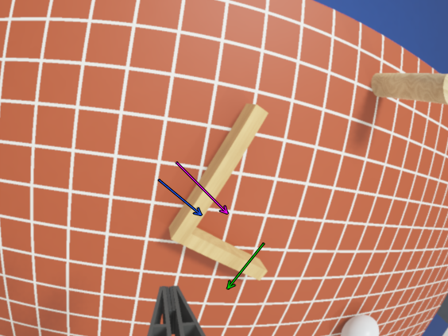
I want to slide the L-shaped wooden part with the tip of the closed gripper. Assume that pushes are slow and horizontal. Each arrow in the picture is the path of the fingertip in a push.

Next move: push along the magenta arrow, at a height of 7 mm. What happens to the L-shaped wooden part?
It slides along with almost no turn.
